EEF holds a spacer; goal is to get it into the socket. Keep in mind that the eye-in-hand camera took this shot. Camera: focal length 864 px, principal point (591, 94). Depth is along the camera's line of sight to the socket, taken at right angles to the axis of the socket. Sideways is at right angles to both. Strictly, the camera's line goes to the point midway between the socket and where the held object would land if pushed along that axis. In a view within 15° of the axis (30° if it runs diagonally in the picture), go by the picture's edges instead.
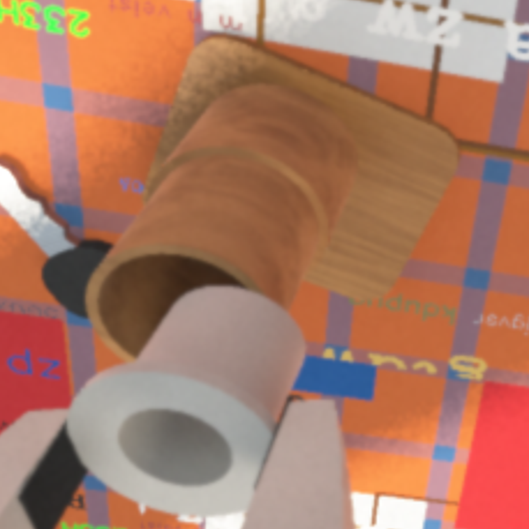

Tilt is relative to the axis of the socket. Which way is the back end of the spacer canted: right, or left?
It's canted left.
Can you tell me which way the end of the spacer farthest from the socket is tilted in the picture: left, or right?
Left
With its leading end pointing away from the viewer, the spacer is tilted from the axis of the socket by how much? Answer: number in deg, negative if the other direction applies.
-2
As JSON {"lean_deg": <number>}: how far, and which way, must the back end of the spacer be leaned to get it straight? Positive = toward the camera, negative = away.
{"lean_deg": 2}
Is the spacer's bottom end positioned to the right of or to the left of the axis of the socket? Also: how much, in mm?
Right, 9.9 mm
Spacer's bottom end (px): (237, 338)
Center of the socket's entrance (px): (182, 318)
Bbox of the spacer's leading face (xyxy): [168, 286, 305, 387]
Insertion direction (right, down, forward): [-0.01, -0.48, 0.88]
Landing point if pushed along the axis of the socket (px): (247, 318)
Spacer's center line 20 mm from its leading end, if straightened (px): (190, 433)
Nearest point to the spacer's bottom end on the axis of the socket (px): (170, 338)
